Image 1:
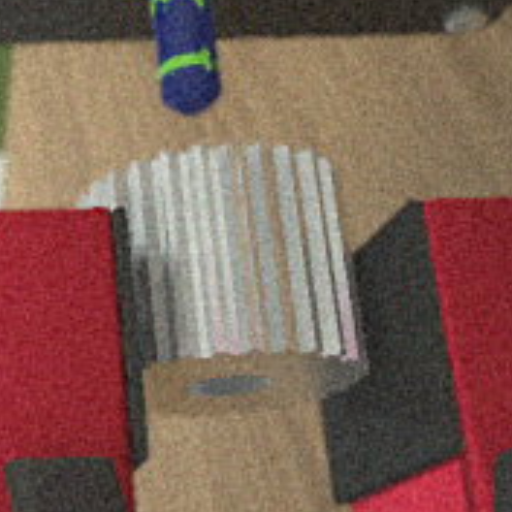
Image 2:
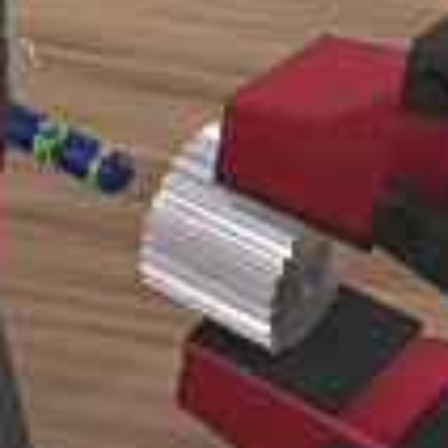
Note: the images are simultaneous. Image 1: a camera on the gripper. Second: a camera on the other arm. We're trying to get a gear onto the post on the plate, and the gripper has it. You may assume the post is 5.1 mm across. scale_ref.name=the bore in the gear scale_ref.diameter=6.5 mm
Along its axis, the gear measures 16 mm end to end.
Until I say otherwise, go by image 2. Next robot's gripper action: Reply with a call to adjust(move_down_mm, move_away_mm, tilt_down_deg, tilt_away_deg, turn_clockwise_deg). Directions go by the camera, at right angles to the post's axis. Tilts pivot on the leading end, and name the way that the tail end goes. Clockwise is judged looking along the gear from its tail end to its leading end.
adjust(0.4, -0.5, 0, 0, 0)
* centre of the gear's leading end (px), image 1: x=204, y=197
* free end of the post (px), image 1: x=193, y=108
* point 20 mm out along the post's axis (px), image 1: x=219, y=335
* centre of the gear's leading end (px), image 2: x=191, y=205
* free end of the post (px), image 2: x=127, y=178
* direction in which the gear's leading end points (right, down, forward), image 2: [-0.74, -0.33, 0.58]
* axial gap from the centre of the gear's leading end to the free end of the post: 8 mm
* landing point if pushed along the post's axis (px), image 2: x=130, y=175
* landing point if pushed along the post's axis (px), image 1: x=194, y=104
